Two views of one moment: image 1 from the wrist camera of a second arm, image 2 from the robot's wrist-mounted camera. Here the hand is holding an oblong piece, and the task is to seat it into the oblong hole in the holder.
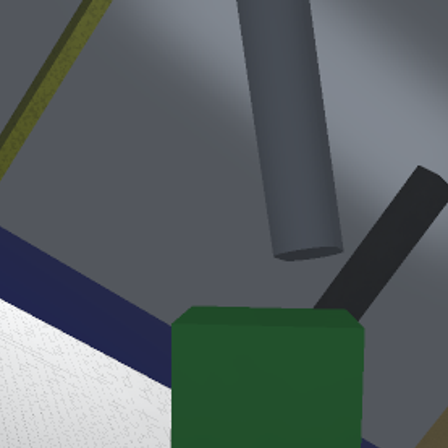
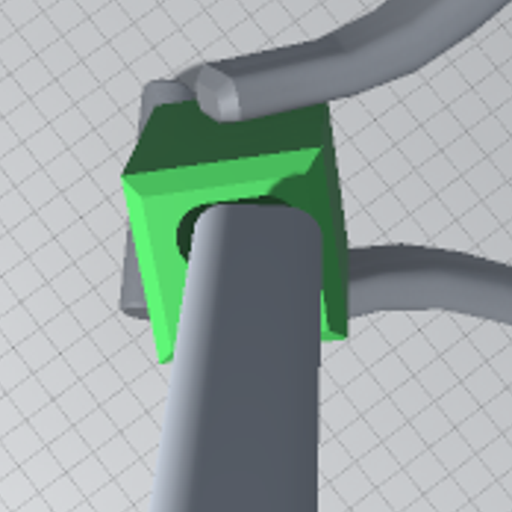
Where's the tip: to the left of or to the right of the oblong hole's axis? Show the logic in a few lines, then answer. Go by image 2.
Tip at (257, 238), oblong hole at (238, 234)
Gap along the axis ≈ 7.3 mm
Pushed straight in, it lands at (260, 220)
Its miss has a component of 19.0 px right
Scale that way ≈ 8.34 px/mm
Offset = 19.0 / 8.34 = 2.3 mm
Answer: right

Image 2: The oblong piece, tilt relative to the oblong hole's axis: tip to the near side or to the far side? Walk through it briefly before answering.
If it were straight, the oblong piece would be seen about 17° from end-on
It's seen about 27° from end-on
Its rear end leans 27 - 17 = 10° to the far side, so its tip points to the near side
Answer: near side

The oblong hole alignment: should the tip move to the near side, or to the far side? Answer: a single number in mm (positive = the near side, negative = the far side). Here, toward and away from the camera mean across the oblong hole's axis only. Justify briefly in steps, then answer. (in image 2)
Image 2: tip at (257, 238), oblong hole at (238, 234)
Image 1: tip at (309, 254), oblong hole at (297, 309)
Let g be the gap along the axis, d the offset away from image 2's camera, and s the offset to the right in image 2
s ≈ 2.3 mm
In image 2 it looks -0.1 mm out along the axis: 0.3 g + 0.95 d - 0.02 s = -0.1
In image 1 it looks 7.4 mm out along the axis: 1.0 g - 0.01 d + 0.02 s = 7.4
Solving: g = 7.3 mm, d = -2.4 mm
Answer: -2.4

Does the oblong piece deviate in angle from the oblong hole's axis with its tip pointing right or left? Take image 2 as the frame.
left

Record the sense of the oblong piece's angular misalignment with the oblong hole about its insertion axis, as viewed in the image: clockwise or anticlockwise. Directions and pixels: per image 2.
clockwise

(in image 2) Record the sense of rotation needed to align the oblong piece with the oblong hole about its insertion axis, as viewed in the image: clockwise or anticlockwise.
anticlockwise

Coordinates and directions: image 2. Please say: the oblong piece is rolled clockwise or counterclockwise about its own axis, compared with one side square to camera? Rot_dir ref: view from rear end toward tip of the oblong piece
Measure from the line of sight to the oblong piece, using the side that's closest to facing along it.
counterclockwise
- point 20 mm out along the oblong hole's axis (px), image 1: (301, 159)
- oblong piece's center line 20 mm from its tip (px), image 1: (288, 100)
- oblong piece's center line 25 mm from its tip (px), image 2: (247, 350)
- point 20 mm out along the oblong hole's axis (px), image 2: (227, 289)
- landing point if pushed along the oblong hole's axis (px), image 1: (308, 309)

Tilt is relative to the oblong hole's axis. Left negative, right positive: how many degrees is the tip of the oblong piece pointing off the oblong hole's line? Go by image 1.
10°

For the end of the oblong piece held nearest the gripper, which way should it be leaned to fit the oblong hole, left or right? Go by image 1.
right
